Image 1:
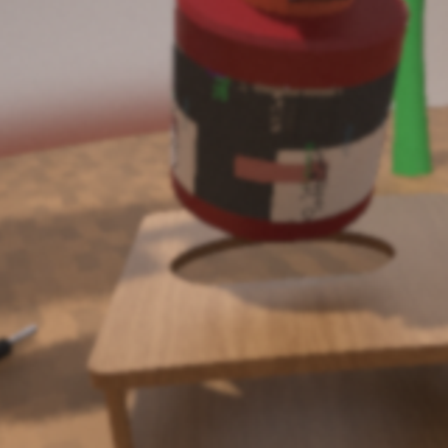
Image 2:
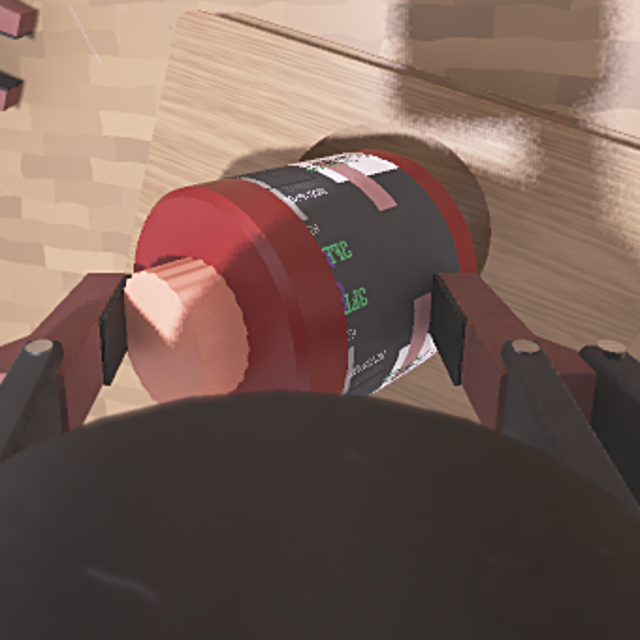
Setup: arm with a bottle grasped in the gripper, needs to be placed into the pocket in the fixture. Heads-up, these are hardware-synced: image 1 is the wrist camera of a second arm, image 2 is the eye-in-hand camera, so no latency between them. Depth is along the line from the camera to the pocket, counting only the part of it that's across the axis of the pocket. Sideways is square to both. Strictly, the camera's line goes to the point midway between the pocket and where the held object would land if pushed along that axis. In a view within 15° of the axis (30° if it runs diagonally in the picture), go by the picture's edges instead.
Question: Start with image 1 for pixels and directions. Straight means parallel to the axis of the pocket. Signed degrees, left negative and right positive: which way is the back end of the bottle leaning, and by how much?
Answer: +8°

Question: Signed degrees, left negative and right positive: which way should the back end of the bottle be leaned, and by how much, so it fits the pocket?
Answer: -8°

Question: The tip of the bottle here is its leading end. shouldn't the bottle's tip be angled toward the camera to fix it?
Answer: yes

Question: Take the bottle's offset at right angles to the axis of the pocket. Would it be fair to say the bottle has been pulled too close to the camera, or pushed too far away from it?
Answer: pushed

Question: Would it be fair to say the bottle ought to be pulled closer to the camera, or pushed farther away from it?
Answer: pulled

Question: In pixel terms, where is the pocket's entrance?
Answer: [282, 255]

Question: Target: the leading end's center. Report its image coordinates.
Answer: [271, 182]

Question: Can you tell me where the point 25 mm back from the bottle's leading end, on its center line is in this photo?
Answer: [279, 117]

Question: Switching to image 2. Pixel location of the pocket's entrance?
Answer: [378, 229]

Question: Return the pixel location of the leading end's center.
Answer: [383, 253]

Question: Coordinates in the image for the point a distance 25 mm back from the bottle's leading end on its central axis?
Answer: [327, 275]

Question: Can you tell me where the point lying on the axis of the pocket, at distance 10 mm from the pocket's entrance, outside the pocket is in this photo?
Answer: [373, 238]

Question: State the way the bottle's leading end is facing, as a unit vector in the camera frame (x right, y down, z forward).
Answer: [0.72, -0.17, 0.67]

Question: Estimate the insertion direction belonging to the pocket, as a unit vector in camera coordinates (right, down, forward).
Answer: [0.32, -0.24, 0.92]

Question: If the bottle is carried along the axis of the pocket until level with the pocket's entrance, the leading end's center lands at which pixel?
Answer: [395, 230]

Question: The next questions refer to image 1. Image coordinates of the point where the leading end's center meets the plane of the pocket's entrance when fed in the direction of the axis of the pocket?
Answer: [276, 251]
